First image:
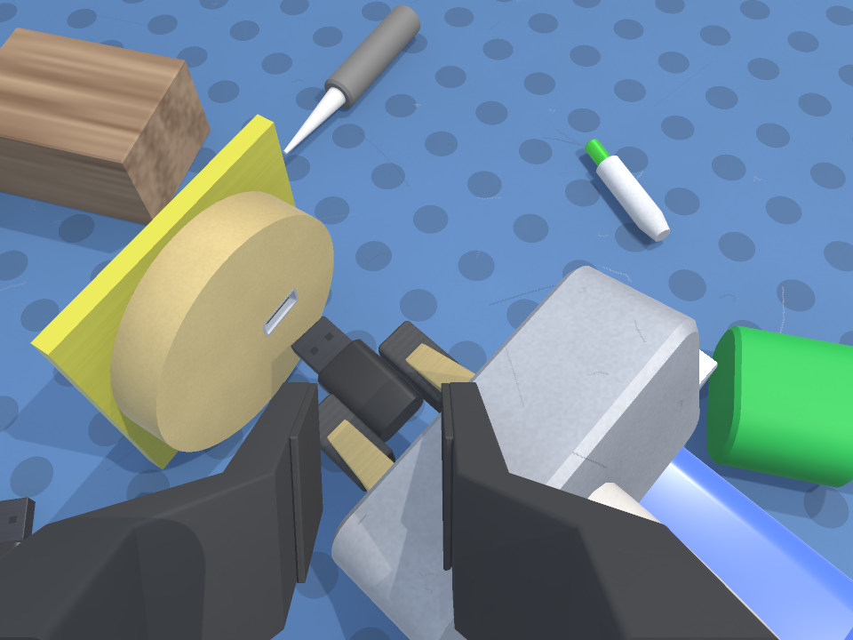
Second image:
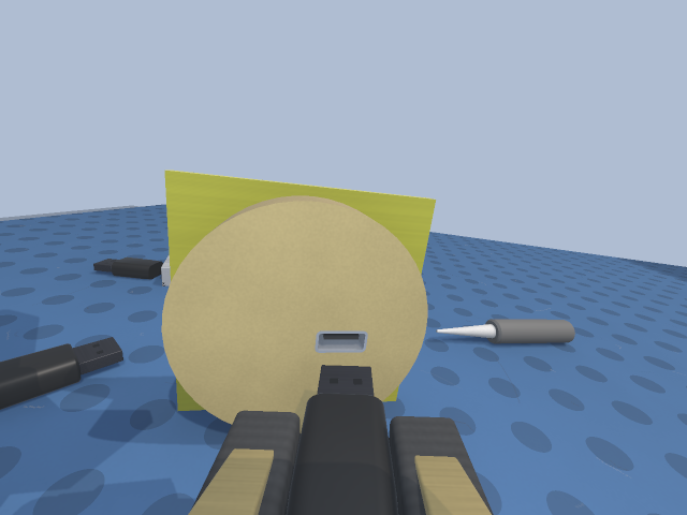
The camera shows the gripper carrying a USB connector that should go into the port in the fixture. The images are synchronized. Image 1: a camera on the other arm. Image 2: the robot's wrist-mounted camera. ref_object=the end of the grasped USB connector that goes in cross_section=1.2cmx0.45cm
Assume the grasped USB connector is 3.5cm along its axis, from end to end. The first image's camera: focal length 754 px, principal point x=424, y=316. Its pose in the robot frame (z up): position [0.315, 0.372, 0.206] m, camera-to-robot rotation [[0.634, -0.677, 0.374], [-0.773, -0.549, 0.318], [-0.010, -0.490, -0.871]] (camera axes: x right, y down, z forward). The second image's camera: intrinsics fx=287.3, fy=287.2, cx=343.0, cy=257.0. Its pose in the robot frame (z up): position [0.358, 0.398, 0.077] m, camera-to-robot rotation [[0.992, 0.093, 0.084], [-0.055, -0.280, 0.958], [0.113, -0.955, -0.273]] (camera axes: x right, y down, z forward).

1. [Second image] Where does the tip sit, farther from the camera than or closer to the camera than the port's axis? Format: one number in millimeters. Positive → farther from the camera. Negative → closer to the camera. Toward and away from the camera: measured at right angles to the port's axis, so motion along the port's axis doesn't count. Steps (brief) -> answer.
The second image: tip at x=346, y=373, port at x=341, y=341
The first image: tip at x=308, y=333, port at x=280, y=312
Let g be the gap along the axis, d the offset away from the second image's camera, and s the offset to the right in the second image
s ≈ -1.2 mm
In the second image it looks 7.3 mm out along the axis: 0.57 g + 0.82 d + 0.01 s = 7.3
In the first image it looks 9.1 mm out along the axis: 0.91 g + 0.42 d = 9.1
Solving: g = 8.7 mm, d = 2.9 mm
Final answer: +2.9
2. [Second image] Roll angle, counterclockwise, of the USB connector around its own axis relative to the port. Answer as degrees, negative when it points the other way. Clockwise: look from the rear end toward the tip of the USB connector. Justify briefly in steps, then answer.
Across its tip, its midline runs from x=321, y=372 to x=370, y=373
Matched to the port, that would run from x=321, y=370 to x=370, y=375
So it's rolled about 5° counterclockwise
Final answer: +5
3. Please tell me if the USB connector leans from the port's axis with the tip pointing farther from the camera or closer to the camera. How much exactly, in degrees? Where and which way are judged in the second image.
farther, 4°
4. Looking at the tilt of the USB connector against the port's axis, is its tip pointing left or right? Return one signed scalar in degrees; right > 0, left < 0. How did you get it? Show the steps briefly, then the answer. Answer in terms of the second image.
Tip at x=346, y=373
20 mm back along its center line: x=344, y=447
If it were straight, that would be at x=366, y=448
The difference has a component of 21.8 px left
At about 5.71 px/mm, that's 21.8 / 5.71 = 3.8 mm
Its rear end leans asin(3.8 / 20) = 11° that way, so its tip points right
Final answer: +11
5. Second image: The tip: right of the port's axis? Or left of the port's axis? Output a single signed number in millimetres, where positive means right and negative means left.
-1.2
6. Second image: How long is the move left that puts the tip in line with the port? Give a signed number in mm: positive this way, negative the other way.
-1.2
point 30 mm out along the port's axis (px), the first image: x=375, y=367
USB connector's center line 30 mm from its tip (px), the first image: x=388, y=406
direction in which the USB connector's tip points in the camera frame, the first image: [-0.72, -0.60, 0.35]
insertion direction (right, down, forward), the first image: [-0.85, -0.46, 0.27]
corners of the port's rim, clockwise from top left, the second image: x=319, y=333, x=365, y=333, x=363, y=349, x=317, y=350
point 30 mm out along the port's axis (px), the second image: x=371, y=441
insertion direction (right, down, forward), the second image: [-0.18, -0.29, 0.94]
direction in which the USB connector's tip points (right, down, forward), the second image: [0.03, -0.27, 0.96]
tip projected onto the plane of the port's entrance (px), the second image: x=340, y=351
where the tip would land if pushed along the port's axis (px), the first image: x=282, y=318
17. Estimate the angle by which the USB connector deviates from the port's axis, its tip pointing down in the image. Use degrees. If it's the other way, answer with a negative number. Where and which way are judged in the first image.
-11
